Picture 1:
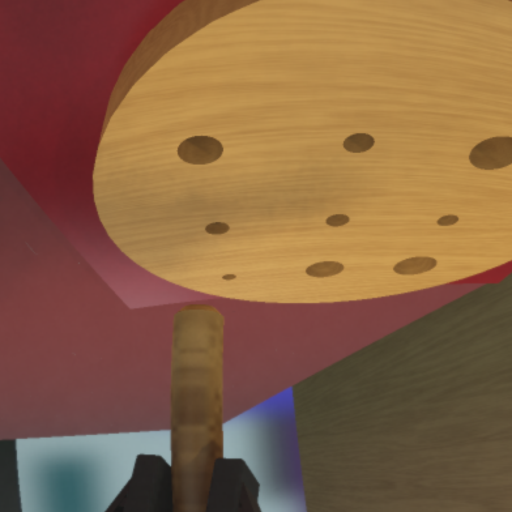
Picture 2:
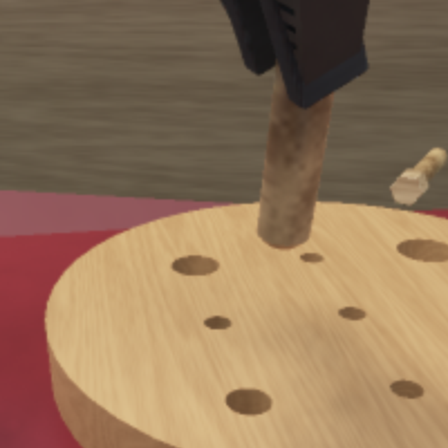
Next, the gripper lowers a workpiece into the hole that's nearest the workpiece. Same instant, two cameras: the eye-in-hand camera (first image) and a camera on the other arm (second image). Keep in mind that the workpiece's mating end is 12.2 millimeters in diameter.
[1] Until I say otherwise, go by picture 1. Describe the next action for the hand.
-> Tilt the workpiece's tail end 5° right, pivoting on its leading end. Shift the workpiece 4.7 mm towards the camera. Then push it straight in.
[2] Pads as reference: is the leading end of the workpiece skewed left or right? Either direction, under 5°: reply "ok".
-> ok
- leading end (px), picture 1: (199,309)
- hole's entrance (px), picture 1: (200,150)
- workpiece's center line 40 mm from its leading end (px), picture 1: (198,481)
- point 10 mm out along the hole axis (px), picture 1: (198,178)
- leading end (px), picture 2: (282,241)
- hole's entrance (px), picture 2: (248,401)
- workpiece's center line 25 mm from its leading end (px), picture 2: (297,132)
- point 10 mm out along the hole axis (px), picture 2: (251,369)
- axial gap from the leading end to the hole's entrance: 45.1 mm
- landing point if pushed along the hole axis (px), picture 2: (266,401)
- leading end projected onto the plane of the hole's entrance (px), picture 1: (200,161)
